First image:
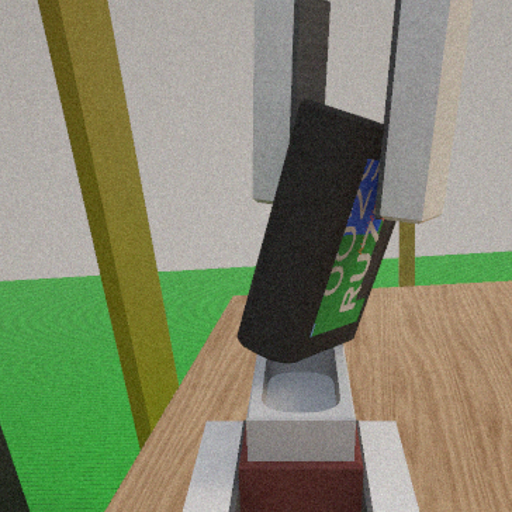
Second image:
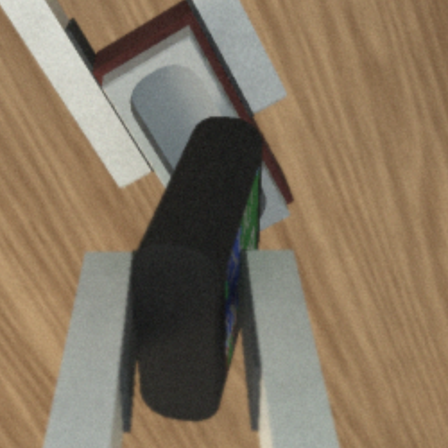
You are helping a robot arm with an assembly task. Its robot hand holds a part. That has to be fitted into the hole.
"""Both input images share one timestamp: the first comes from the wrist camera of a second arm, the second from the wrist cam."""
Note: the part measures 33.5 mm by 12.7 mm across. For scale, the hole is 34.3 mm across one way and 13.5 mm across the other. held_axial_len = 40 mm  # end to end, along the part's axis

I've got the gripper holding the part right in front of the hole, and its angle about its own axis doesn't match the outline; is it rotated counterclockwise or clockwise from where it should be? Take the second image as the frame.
It's rotated 29° clockwise from where it should be.
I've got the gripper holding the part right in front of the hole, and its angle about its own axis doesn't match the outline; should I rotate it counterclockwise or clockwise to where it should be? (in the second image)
Rotate it 29° counterclockwise.
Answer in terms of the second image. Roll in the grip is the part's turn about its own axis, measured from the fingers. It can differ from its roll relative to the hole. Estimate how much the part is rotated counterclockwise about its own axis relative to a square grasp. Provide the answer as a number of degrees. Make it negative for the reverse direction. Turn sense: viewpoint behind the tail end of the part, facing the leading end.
1
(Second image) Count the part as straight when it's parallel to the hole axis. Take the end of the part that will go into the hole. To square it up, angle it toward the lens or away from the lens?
Away from the lens
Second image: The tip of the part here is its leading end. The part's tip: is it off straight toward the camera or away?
Toward, by 6°.
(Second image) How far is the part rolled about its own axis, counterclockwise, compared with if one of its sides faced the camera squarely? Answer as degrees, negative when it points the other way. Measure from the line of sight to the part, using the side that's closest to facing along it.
16
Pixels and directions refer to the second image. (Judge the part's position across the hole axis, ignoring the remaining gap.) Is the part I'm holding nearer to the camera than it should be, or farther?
It's farther than it should be.
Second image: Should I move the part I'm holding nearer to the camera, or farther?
I should move it nearer.
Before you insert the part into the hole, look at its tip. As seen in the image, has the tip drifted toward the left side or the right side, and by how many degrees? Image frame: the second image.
The right side, 16 degrees
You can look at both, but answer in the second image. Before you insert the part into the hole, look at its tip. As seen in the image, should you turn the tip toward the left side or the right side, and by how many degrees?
The left side, 16 degrees
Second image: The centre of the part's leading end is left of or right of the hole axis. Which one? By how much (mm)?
Right, 3.2 mm
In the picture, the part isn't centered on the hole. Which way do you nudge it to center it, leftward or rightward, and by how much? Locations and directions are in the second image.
Leftward, 3.2 mm
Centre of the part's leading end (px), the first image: (299, 339)
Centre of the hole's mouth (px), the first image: (301, 372)
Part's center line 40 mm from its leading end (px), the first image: (369, 119)
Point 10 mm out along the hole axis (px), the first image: (301, 320)
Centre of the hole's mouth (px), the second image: (200, 155)
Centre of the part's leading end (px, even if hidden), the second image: (226, 200)
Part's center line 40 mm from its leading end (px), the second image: (176, 342)
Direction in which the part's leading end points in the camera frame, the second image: [0.21, -0.61, 0.76]
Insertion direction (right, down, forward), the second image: [-0.05, -0.50, 0.86]
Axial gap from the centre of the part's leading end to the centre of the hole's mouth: 3.4 mm
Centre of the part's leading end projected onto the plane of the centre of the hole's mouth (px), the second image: (225, 192)
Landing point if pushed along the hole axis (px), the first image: (299, 355)
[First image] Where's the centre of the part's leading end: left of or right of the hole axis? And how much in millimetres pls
Left, 0.3 mm
